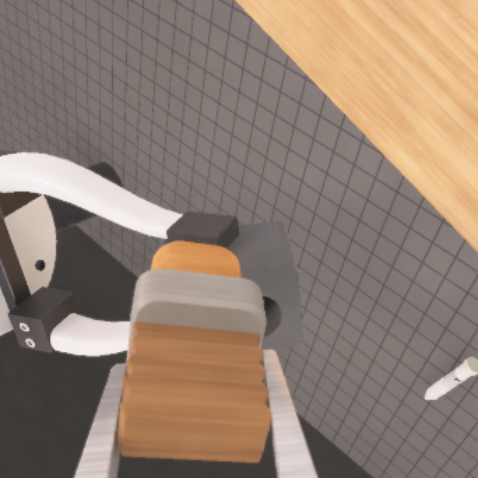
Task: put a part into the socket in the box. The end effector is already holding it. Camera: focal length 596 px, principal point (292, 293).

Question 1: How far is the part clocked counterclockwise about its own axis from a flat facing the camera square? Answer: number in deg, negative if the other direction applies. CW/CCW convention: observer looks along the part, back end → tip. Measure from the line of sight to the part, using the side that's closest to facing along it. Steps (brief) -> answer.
Across its tip, its midline runs from (155, 260) to (237, 270)
Square to the camera, that would run from (155, 265) to (237, 266)
So it's rolled about 7° clockwise
Final answer: -7
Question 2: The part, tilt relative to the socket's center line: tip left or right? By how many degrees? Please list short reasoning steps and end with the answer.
Tip at (196, 265)
50 mm back along its center line: (195, 379)
If it were straight, that would be at (195, 377)
The difference has a component of 0.2 px right
At about 4.57 px/mm, that's 0.2 / 4.57 = 0.0 mm
Its back end leans asin(0.0 / 50) = 0° that way
Final answer: 0°
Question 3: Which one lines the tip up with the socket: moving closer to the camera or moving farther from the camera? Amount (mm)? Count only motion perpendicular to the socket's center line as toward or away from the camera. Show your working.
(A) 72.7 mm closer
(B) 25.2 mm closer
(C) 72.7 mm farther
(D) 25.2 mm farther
Tip at (196, 265), socket at (241, 321)
Gap along the axis ≈ 6.6 mm
Pushed straight in, it lands at (196, 254)
Its miss has a component of 68.2 px closer to the camera
Scale that way ≈ 2.71 px/mm
Offset = 68.2 / 2.71 = 25.2 mm
Final answer: D
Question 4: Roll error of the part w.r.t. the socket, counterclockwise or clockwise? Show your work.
Across its tip, its midline runs from (155, 260) to (237, 270)
Matched to the socket, that would run from (155, 270) to (237, 261)
So it's rolled about 16° clockwise
Final answer: clockwise
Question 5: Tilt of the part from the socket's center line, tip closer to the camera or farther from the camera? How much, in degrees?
closer, 1°
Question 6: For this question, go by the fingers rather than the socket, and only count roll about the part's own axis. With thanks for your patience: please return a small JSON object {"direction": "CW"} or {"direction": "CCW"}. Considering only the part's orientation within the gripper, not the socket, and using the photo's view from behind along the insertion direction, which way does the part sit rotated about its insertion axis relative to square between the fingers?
{"direction": "CW"}
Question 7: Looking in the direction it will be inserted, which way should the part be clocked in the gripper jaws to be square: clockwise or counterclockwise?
Counterclockwise
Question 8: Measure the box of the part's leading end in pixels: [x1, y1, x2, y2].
[154, 241, 237, 288]
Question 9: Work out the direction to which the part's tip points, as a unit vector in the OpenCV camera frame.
[-0.13, -0.54, 0.83]
